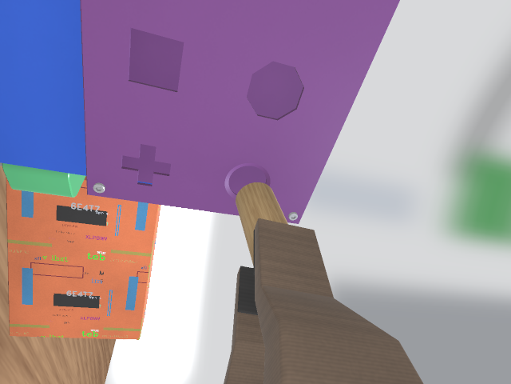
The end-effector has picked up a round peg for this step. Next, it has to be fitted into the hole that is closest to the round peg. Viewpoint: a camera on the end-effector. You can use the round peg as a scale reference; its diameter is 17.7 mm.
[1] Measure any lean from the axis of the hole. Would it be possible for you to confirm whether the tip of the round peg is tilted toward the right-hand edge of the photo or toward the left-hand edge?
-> It is tilted toward the left-hand edge.
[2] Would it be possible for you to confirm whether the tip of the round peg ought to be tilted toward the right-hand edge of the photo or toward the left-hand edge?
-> It ought to be tilted toward the right-hand edge.
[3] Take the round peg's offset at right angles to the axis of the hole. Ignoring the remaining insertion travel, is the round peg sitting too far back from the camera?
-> Yes.
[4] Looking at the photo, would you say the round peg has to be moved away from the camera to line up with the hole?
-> No
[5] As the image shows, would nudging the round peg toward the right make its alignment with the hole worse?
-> Yes
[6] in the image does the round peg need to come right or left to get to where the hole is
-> left
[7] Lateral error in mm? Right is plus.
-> 1.9 mm
